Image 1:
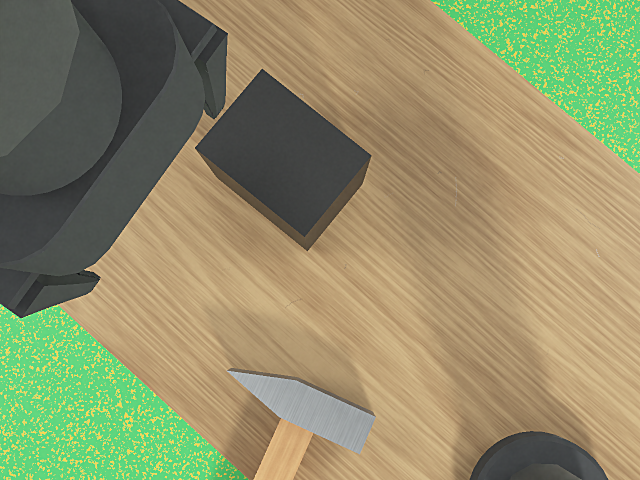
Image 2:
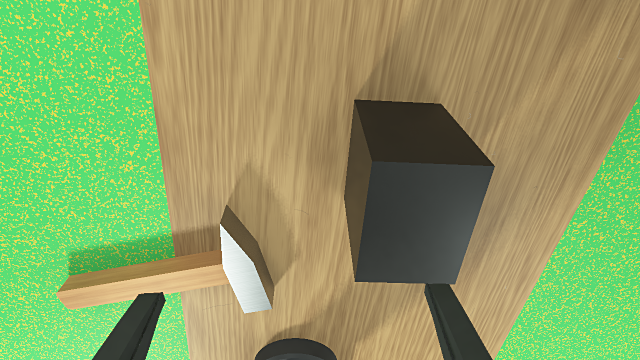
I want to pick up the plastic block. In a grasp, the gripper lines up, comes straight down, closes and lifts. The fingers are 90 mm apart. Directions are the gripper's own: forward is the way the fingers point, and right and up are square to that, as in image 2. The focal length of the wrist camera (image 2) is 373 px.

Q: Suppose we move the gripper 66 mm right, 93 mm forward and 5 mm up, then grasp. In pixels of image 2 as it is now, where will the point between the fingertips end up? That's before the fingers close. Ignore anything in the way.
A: (419, 150)

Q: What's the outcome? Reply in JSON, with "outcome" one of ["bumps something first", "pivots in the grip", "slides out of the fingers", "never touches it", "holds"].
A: {"outcome": "holds"}
